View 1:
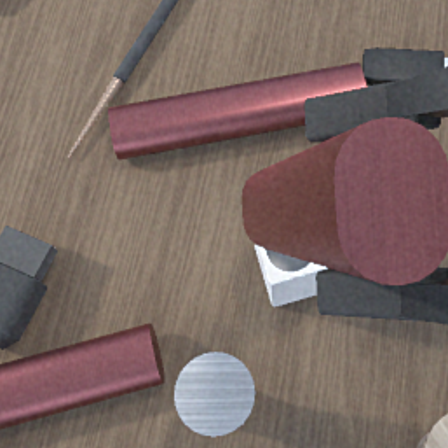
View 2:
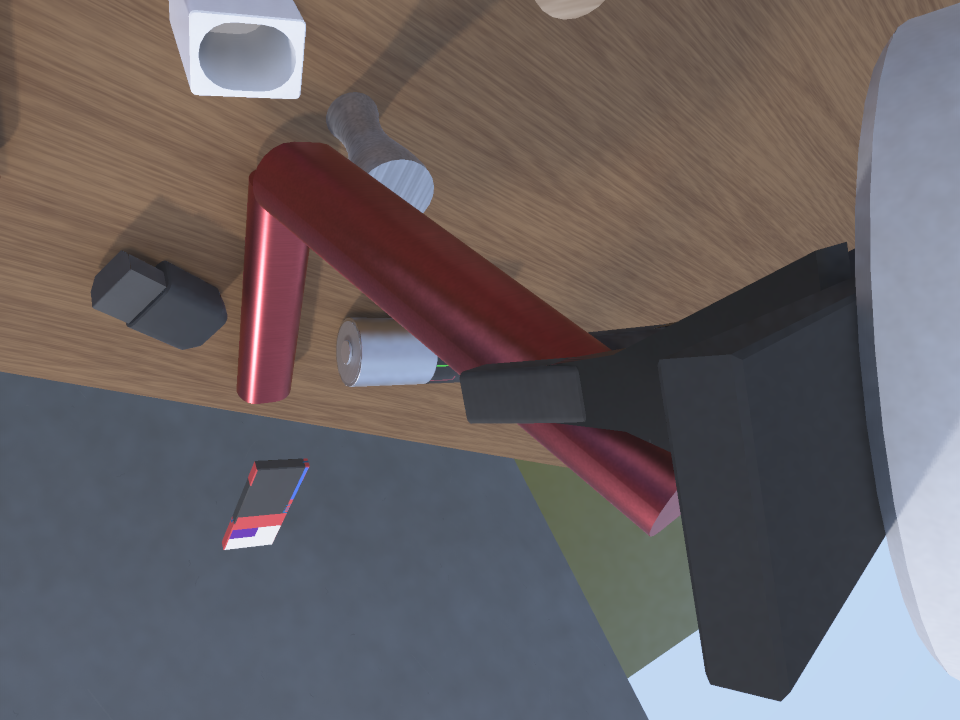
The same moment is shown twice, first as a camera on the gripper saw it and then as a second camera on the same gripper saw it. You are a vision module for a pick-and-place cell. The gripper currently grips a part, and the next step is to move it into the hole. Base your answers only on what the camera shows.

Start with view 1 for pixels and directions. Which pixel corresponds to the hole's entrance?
x=288, y=238
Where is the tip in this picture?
x=271, y=209
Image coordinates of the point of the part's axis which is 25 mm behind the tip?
x=285, y=208
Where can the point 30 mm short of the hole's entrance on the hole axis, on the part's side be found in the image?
x=287, y=213
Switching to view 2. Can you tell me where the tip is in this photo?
x=298, y=177
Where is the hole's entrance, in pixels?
x=248, y=58
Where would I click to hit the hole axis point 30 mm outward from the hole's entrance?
x=272, y=114
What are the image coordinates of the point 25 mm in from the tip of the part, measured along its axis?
x=361, y=227
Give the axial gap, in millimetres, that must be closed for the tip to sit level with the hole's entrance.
48.3 mm
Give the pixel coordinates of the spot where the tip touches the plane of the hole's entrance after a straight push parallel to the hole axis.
x=258, y=80
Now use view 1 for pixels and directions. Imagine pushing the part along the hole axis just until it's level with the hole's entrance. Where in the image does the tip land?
x=274, y=250
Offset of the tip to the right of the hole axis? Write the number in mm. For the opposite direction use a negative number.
-5.5
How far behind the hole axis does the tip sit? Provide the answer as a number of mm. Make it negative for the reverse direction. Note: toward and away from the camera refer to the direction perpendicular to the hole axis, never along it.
-4.3
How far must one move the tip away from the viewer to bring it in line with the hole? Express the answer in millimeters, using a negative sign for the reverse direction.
4.3
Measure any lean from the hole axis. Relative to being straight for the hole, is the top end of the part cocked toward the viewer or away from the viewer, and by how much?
Toward the viewer, 19°
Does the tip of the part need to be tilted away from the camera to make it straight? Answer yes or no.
no
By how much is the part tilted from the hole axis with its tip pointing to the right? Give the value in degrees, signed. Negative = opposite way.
-10
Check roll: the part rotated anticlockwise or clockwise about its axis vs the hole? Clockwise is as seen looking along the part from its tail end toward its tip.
Clockwise
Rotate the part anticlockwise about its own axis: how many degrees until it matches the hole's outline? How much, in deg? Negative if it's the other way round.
11
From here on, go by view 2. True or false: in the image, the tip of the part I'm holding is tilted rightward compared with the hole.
False
